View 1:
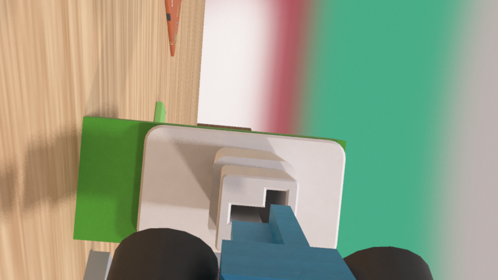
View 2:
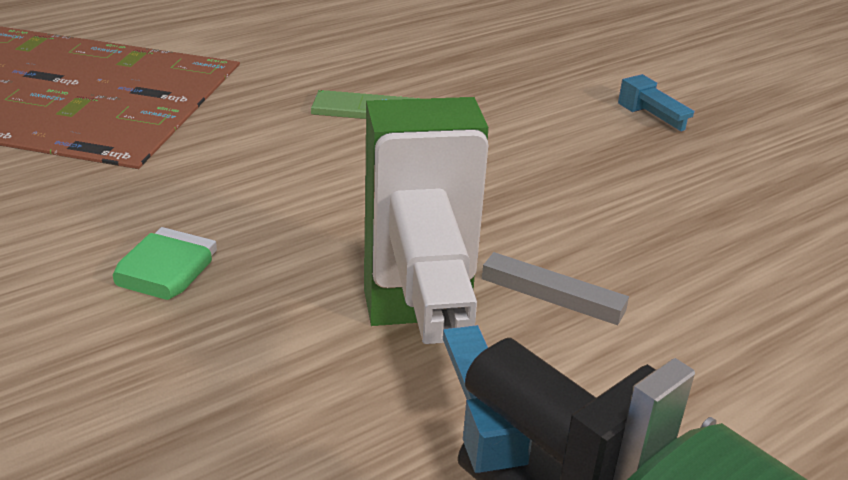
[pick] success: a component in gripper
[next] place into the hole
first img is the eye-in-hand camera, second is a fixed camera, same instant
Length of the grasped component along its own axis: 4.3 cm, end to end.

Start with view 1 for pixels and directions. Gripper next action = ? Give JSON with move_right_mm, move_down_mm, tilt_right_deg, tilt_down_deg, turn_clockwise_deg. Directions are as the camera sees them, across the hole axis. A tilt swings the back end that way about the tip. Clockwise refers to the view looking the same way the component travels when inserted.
{"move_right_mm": 0.1, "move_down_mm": -1.2, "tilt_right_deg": 0, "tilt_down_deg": -4, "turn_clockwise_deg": 0}
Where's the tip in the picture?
[259, 230]
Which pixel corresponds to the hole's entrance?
[257, 215]
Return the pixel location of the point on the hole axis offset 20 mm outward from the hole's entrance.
[265, 239]
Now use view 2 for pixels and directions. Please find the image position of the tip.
[459, 339]
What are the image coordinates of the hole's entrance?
[449, 323]
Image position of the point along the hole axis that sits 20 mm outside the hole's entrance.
[463, 369]
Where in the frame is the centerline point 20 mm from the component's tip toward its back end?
[479, 388]
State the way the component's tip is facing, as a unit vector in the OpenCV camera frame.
[-0.24, -0.57, 0.79]
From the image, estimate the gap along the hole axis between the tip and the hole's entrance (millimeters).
7.6 mm
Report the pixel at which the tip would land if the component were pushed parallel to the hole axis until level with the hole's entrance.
[453, 322]
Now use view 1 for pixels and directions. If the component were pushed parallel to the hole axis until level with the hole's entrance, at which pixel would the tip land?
[256, 222]
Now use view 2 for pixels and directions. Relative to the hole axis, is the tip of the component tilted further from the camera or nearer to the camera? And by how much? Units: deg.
Nearer, 1°
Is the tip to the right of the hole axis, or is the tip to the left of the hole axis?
Right
